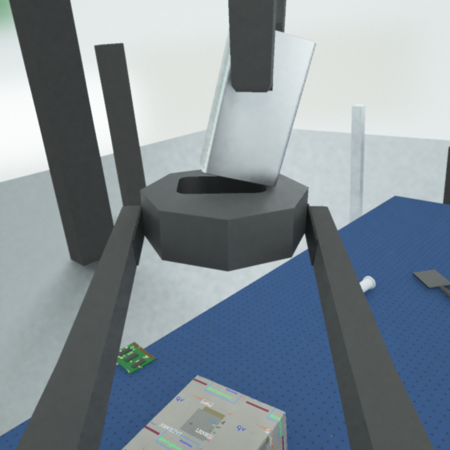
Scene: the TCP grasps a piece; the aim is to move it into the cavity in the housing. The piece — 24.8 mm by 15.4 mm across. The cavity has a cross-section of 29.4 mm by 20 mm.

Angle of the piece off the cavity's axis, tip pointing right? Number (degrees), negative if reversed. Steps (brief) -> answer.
Tip at (236, 174)
20 mm back along its center line: (251, 114)
If it were straight, that would be at (236, 113)
The difference has a component of 14.9 px right
At about 3.13 px/mm, that's 14.9 / 3.13 = 4.8 mm
Its back end leans asin(4.8 / 20) = 14° that way, so its tip points left
=> -14
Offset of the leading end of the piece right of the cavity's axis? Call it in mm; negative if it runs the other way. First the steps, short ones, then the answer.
Tip at (236, 174), cavity at (221, 184)
Gap along the axis ≈ 3.5 mm
Pushed straight in, it lands at (236, 184)
Its miss has a component of 15.5 px right
Scale that way ≈ 2.95 px/mm
Offset = 15.5 / 2.95 = 5.3 mm
=> 5.3
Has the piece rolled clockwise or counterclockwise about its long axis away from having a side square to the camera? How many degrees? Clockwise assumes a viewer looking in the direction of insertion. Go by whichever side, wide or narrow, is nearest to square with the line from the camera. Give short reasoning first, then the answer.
Across its tip, its midline runs from (200, 166) to (271, 181)
Square to the camera, that would run from (200, 165) to (272, 183)
So it's rolled about 12° counterclockwise
=> 12° counterclockwise
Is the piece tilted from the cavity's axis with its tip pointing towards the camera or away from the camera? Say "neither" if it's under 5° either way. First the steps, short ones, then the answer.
Tip at (236, 174)
20 mm back along its center line: (251, 114)
If it were straight, that would be at (236, 113)
The difference has a component of 0.3 px away from the camera
At about 0.48 px/mm, that's 0.3 / 0.48 = 0.6 mm
Its back end leans asin(0.6 / 20) = 2° that way, so its tip points towards the camera
=> neither
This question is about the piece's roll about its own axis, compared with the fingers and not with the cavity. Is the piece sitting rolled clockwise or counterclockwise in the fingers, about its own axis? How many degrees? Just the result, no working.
18° counterclockwise
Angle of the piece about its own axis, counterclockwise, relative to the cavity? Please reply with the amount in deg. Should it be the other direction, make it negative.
5
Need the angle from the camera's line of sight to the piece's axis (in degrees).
77
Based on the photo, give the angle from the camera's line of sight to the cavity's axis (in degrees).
73
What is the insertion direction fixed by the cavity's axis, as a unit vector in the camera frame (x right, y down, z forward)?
[0.01, 0.92, 0.38]
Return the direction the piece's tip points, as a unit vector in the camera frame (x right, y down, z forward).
[-0.23, 0.91, 0.34]
